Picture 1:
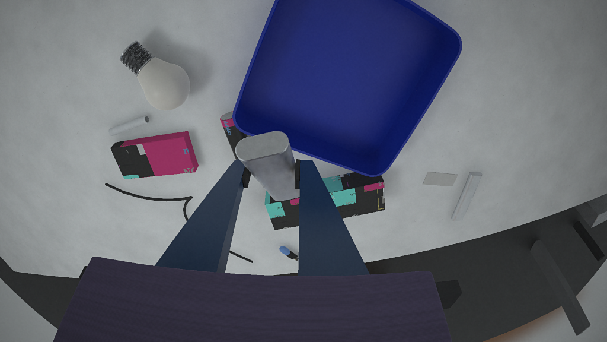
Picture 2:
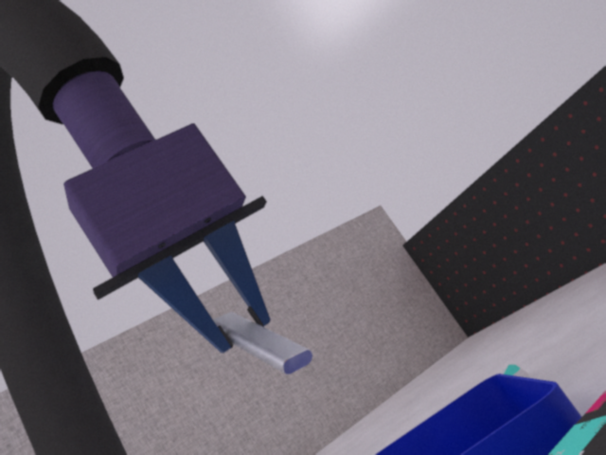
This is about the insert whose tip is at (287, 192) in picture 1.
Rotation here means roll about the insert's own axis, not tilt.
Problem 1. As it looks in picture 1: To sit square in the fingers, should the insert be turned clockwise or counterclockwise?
Clockwise
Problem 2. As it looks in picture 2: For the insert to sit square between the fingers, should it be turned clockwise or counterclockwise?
Counterclockwise
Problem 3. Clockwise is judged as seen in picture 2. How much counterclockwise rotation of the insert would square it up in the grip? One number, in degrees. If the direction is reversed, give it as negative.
12
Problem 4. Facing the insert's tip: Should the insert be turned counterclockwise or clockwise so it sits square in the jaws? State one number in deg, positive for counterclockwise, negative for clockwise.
12
